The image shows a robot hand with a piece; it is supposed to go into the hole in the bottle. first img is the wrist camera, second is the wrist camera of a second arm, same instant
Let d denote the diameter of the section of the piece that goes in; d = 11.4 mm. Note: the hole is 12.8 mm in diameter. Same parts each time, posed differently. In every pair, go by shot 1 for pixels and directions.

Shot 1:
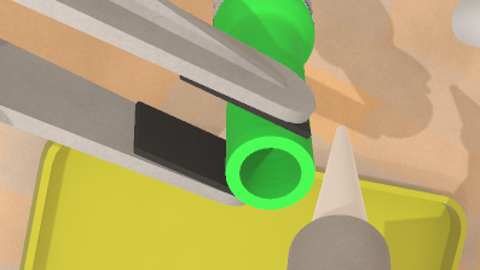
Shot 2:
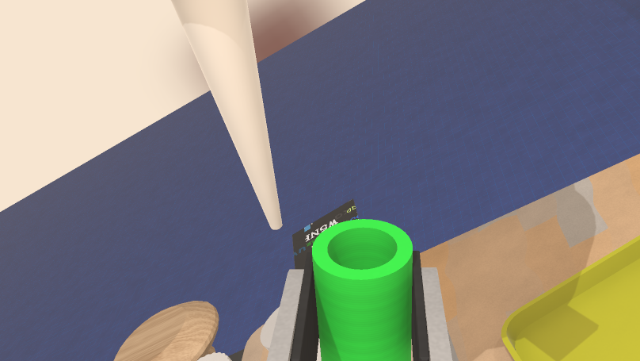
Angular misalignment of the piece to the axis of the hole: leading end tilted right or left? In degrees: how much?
Right, 4°
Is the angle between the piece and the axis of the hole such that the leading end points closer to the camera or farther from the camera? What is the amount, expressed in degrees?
Farther, 10°
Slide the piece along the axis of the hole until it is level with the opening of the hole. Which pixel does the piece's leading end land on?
(342, 129)

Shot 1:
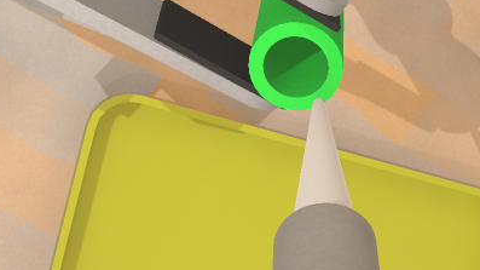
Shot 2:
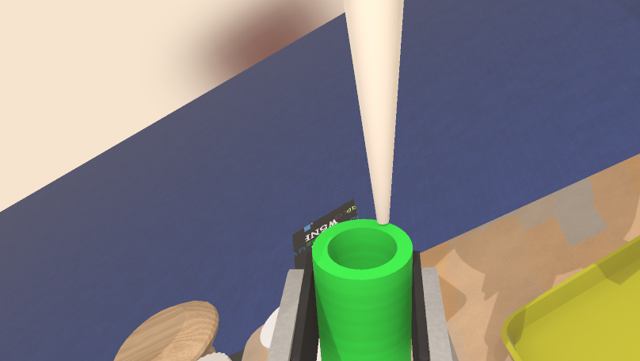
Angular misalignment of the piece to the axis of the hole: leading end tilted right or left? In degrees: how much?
Left, 3°
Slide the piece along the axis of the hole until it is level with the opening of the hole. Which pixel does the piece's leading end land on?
(318, 102)

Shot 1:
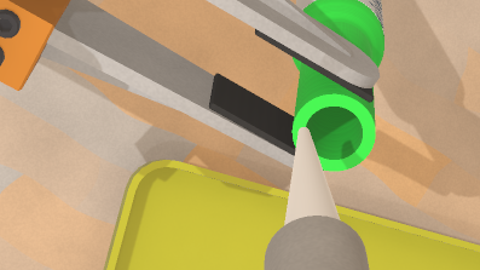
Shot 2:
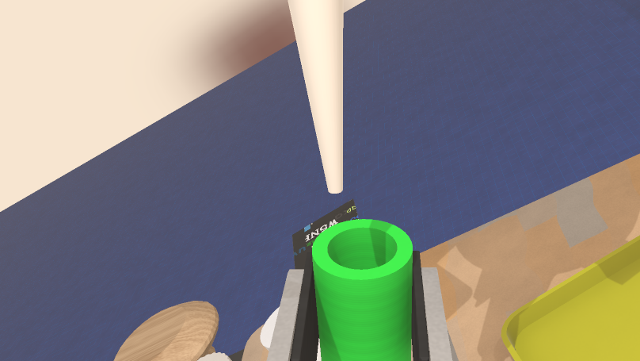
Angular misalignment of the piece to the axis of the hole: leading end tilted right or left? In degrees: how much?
Left, 4°
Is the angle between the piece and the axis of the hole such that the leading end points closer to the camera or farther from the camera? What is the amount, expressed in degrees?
Farther, 1°
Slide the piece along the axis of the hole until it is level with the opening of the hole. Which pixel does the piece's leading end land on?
(307, 99)

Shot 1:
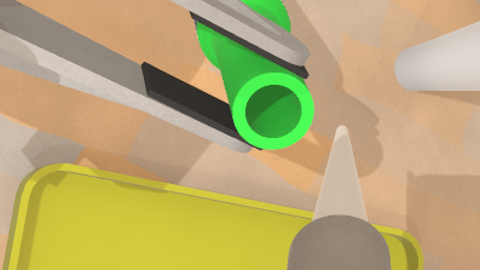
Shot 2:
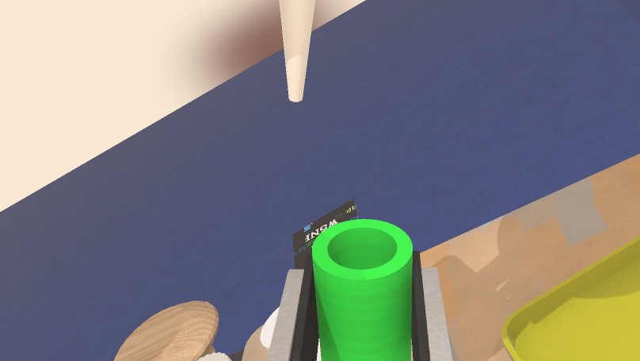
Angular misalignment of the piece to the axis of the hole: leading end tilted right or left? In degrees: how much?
Right, 11°
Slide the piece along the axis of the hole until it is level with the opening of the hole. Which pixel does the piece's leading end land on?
(319, 84)

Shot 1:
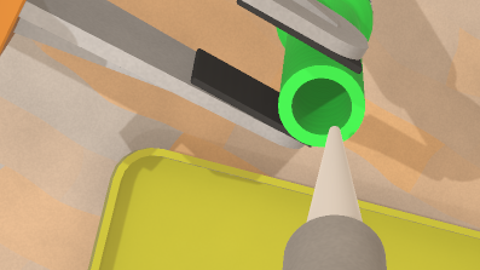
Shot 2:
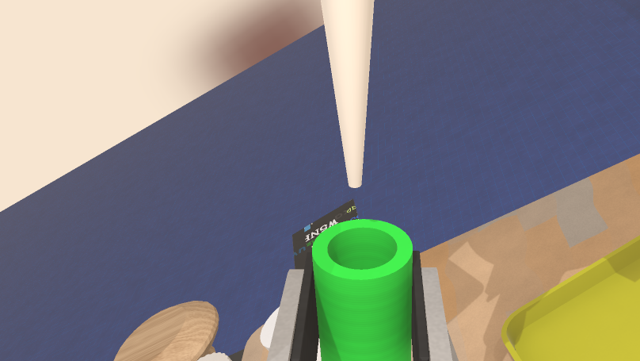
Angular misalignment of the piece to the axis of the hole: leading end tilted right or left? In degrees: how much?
0°
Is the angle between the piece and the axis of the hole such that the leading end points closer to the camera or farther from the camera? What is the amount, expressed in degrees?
0°
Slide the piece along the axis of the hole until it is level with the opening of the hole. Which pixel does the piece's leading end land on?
(334, 109)
